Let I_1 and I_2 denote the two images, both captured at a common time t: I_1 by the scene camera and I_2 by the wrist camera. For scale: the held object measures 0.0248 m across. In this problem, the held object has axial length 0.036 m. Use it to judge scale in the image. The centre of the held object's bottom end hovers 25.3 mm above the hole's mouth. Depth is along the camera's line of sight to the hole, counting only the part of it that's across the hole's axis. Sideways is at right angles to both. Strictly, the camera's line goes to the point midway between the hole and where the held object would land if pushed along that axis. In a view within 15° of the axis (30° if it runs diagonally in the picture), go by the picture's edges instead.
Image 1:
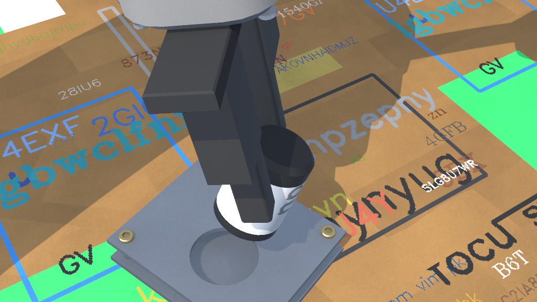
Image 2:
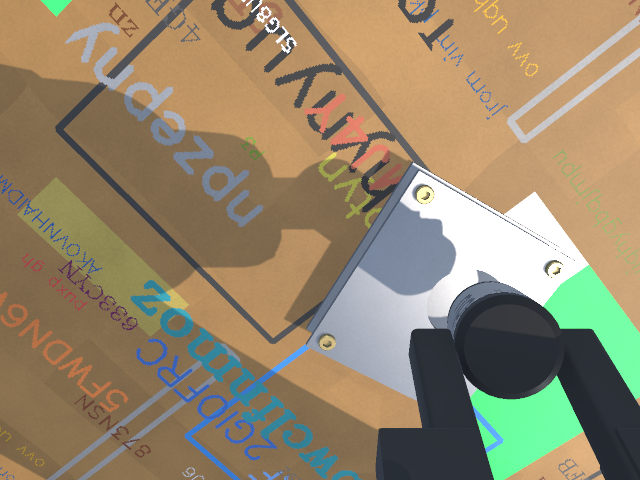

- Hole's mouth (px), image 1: (224, 255)
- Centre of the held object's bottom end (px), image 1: (244, 218)
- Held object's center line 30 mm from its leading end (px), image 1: (275, 159)
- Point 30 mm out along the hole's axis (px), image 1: (223, 207)
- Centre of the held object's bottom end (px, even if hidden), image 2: (489, 322)
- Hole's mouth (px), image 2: (466, 305)
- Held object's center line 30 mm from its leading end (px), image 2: (505, 343)
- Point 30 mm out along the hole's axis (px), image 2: (491, 352)
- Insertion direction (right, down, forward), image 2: [0.00, -0.35, 0.94]
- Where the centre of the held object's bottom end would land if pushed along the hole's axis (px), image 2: (468, 285)
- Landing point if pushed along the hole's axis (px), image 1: (243, 257)
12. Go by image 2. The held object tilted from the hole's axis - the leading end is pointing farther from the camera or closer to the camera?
Farther
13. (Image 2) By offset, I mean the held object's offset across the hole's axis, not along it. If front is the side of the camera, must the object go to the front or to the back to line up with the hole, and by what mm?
To the back, 6.3 mm.
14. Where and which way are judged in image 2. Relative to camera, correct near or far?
Far
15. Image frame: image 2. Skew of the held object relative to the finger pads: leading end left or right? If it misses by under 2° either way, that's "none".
Right
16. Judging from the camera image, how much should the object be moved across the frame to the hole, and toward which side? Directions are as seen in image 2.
3.8 mm toward the left
